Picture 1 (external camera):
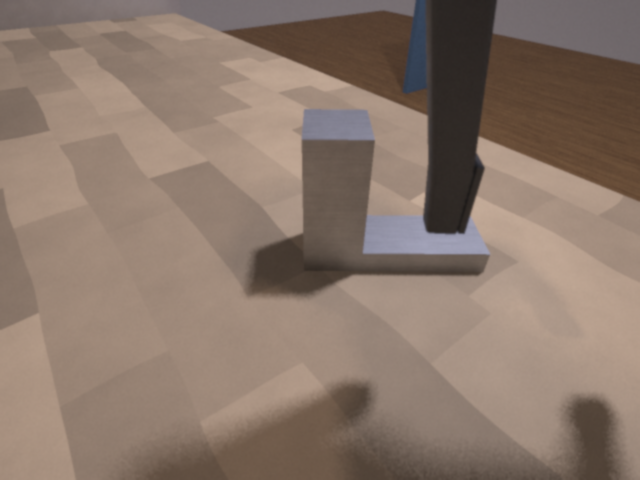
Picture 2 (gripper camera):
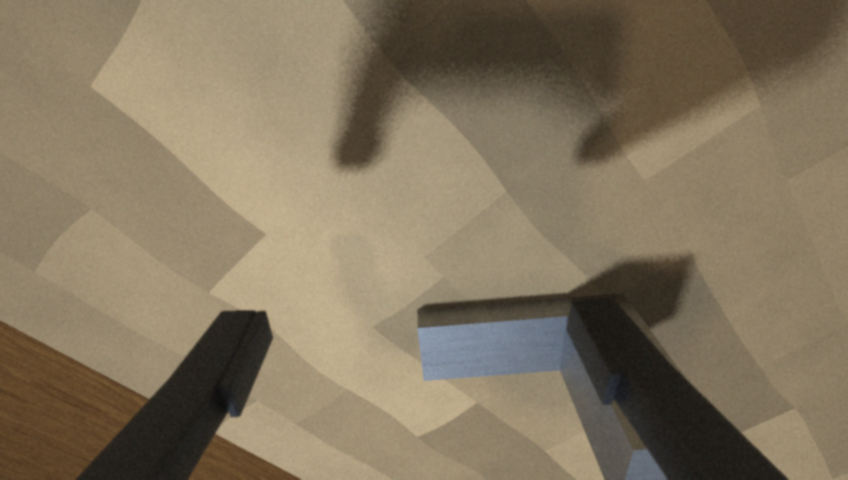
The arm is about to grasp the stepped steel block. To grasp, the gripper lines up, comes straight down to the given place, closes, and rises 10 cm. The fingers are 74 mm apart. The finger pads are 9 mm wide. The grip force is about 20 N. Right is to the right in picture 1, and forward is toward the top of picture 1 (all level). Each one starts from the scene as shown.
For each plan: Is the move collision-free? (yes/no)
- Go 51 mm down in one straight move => yes
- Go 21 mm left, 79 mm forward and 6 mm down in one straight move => no
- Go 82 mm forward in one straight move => yes
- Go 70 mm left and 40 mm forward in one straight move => yes
